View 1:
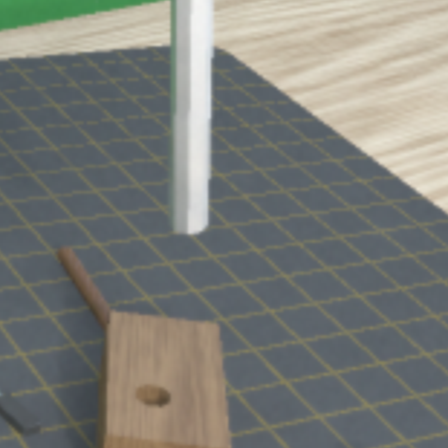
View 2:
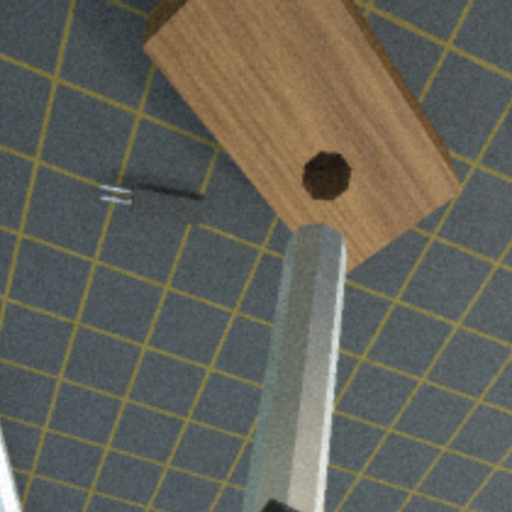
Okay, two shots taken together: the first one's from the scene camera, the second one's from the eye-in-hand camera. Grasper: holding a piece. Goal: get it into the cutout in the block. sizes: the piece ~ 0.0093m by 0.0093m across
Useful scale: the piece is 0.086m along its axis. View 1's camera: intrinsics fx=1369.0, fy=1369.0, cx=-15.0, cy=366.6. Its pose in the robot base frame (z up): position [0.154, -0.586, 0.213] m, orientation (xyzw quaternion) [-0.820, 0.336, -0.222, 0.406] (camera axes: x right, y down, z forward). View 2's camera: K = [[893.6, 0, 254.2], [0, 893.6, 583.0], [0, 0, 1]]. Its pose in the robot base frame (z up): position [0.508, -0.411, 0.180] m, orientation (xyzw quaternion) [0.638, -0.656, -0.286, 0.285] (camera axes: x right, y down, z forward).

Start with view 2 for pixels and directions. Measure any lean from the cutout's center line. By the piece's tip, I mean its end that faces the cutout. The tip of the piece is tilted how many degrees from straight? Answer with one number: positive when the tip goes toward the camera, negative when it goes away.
+4°
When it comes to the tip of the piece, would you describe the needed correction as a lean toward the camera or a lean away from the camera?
Away
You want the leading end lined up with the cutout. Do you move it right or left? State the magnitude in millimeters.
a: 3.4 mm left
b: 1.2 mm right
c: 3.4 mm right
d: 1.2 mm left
c
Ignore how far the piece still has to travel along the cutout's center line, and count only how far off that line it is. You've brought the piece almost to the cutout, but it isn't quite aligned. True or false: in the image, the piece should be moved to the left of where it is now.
False
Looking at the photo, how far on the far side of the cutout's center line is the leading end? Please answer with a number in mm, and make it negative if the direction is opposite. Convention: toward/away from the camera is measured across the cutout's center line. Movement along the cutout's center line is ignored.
-10.0
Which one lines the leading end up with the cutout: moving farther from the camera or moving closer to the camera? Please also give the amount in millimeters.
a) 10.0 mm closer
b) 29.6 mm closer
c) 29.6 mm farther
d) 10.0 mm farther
d
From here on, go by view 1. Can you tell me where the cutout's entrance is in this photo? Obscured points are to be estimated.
[153, 395]
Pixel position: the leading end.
[188, 226]
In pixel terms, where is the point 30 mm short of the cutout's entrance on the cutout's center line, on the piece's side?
[171, 305]
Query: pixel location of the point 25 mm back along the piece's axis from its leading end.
[189, 140]
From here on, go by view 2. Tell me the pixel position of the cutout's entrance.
[326, 176]
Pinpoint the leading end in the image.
[317, 248]
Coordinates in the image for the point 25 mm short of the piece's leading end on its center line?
[304, 345]
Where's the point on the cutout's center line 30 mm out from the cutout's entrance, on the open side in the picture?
[336, 246]
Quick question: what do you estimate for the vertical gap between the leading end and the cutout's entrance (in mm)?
48.6
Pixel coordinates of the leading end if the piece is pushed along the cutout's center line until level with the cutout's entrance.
[303, 130]
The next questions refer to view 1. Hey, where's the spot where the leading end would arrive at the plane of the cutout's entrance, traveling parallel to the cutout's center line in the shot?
[158, 375]
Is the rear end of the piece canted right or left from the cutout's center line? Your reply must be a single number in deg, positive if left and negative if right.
+9
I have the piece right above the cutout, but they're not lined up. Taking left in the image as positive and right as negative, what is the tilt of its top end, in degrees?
9°
